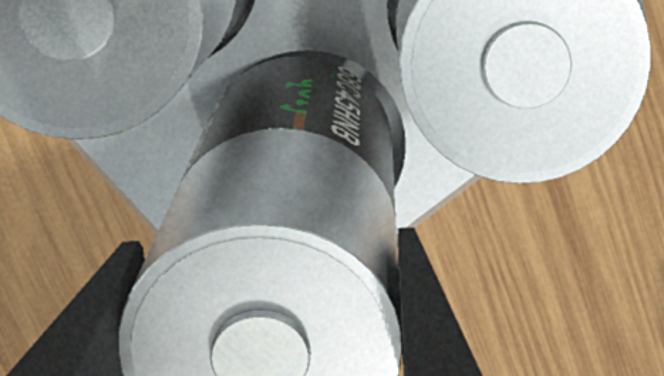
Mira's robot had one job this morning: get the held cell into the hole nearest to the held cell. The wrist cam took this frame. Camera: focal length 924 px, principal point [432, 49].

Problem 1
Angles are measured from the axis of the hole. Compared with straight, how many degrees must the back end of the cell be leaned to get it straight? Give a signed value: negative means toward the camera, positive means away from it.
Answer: -5°

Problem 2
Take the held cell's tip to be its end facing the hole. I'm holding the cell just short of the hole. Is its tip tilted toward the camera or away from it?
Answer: Toward the camera.

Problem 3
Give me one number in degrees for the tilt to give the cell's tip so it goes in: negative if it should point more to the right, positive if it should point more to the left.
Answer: -2°

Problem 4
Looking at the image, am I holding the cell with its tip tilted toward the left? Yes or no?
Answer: Yes

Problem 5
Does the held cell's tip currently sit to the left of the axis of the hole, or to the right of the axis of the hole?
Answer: Left

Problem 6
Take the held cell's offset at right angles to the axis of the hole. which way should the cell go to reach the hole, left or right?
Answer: right
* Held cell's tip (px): [300, 143]
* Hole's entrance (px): [307, 146]
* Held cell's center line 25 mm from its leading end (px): [288, 208]
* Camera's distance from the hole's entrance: 17.0 cm
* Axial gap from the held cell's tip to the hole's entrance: 1.6 mm
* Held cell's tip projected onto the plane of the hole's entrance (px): [300, 140]
